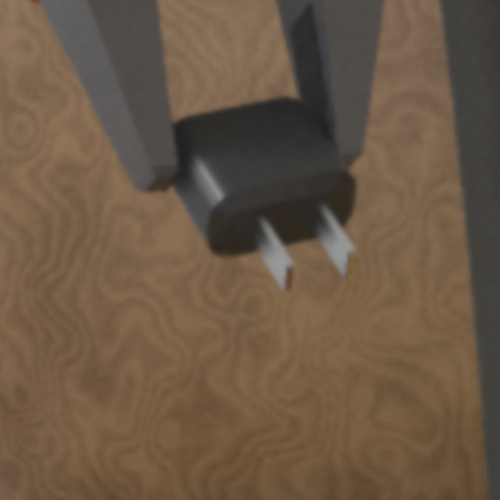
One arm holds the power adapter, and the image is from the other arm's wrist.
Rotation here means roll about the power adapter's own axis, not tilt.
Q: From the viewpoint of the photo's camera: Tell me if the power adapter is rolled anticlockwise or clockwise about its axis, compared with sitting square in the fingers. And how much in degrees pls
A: Anticlockwise, 6°

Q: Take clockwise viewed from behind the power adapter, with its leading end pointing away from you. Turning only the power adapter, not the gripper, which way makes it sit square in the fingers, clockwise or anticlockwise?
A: Anticlockwise
